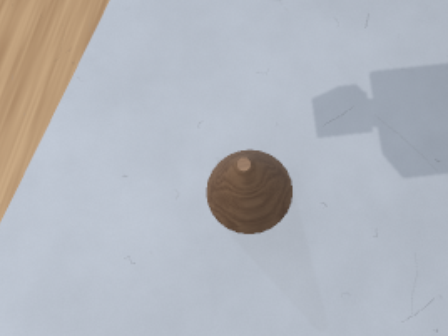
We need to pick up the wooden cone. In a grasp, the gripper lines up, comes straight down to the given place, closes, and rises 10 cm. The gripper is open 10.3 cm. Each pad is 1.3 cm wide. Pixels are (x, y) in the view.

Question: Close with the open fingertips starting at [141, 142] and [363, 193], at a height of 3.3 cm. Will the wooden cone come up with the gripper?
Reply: Yes.
